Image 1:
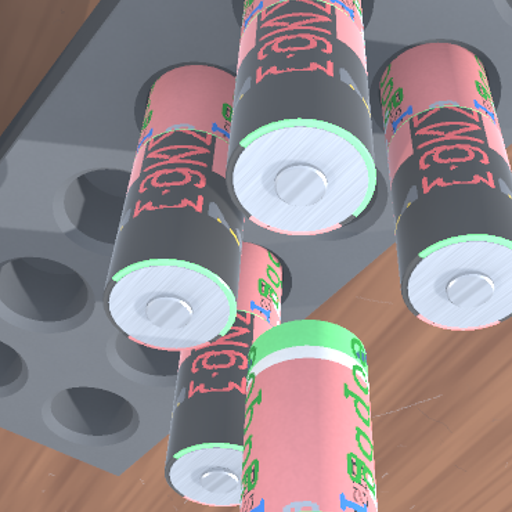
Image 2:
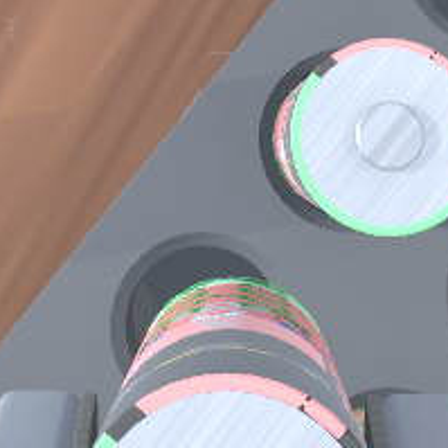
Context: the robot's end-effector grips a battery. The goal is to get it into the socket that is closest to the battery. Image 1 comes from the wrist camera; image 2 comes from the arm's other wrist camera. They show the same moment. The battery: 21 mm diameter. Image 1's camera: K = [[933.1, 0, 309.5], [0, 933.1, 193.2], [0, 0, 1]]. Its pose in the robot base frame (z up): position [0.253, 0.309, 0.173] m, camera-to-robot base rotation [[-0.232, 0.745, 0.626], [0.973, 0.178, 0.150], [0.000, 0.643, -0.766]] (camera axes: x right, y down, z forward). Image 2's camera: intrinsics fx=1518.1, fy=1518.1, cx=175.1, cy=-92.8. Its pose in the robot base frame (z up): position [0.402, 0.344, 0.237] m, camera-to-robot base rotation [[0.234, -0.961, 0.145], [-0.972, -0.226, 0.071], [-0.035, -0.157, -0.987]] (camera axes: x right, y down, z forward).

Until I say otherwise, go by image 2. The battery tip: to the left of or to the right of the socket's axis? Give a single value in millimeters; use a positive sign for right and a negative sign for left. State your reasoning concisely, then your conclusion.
Tip at (234, 374), socket at (203, 327)
Gap along the axis ≈ 44.4 mm
Pushed straight in, it lands at (233, 327)
Its miss has a component of 30.2 px right
Scale that way ≈ 7.23 px/mm
Offset = 30.2 / 7.23 = 4.2 mm
=> +4.2
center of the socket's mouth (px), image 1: (327, 196)
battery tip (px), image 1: (307, 358)
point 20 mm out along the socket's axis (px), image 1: (328, 262)
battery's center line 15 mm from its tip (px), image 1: (307, 428)
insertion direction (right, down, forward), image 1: [0.00, -0.64, 0.77]
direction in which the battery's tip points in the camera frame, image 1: [-0.01, -0.64, 0.77]
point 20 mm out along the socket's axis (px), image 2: (200, 345)
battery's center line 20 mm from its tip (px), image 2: (233, 406)
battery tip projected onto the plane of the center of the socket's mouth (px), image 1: (307, 196)
